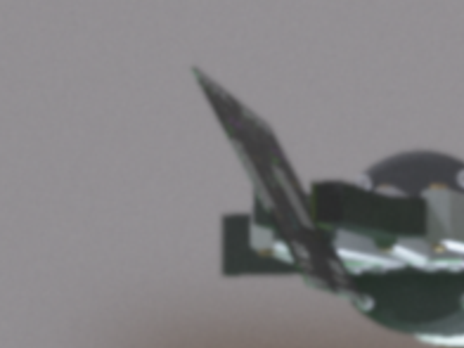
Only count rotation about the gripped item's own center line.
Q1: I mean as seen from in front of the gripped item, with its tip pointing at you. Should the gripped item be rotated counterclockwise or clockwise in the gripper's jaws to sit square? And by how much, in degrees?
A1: Clockwise, 28.5°
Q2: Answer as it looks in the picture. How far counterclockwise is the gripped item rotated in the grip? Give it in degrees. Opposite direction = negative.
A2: +28.5
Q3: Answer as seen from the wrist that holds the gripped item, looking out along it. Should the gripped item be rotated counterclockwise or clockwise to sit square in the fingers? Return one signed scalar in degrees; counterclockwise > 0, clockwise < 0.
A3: +28.5
